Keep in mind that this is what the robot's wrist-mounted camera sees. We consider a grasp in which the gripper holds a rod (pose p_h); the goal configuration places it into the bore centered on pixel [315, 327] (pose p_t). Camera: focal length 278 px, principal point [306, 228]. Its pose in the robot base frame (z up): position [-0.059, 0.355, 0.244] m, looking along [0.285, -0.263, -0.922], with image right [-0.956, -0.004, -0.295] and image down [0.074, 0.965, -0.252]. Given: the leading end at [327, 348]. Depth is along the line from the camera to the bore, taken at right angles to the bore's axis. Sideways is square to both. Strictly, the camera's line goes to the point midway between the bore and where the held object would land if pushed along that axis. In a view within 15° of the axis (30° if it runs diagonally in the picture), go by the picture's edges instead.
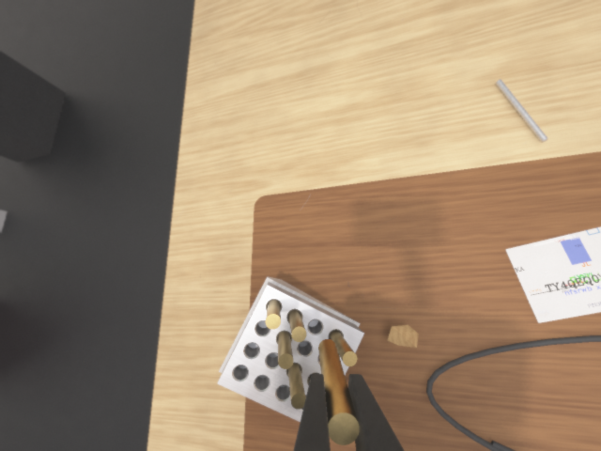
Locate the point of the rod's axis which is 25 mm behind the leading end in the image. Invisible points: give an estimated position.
[332, 372]

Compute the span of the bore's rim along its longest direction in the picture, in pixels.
14 px

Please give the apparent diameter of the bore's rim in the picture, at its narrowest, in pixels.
13 px

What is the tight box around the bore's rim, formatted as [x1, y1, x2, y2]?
[308, 320, 322, 334]

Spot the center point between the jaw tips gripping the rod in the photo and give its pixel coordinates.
[336, 380]

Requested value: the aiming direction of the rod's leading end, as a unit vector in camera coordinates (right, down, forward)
[0.00, 0.04, 1.00]

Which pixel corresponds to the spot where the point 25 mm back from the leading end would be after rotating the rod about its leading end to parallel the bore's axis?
[338, 371]

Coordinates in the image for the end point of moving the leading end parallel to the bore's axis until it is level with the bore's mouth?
[310, 314]

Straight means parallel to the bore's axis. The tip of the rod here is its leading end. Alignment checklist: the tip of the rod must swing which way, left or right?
left

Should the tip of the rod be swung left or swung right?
It should be swung left.

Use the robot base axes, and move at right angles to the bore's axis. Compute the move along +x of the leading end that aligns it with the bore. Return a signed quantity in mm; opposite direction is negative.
-2.7

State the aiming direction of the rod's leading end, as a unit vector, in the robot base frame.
[0.29, -0.23, -0.93]

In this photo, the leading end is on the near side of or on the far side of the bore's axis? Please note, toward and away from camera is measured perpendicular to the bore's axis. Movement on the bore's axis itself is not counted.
Near side

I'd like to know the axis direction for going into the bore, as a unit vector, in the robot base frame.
[0.39, -0.20, -0.90]

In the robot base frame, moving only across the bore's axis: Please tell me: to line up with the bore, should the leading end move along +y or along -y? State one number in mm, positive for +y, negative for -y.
9.3

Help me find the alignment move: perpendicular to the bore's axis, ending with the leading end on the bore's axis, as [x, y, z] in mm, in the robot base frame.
[-2.7, 9.3, -3.3]
